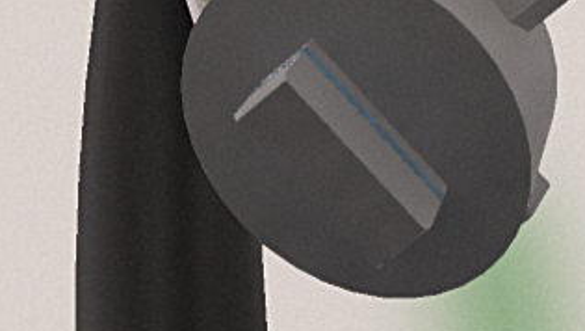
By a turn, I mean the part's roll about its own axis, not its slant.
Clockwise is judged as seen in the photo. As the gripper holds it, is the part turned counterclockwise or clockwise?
Clockwise
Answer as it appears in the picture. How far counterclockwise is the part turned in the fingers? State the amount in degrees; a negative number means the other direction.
-6
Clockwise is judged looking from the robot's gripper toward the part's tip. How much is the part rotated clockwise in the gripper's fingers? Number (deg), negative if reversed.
-6
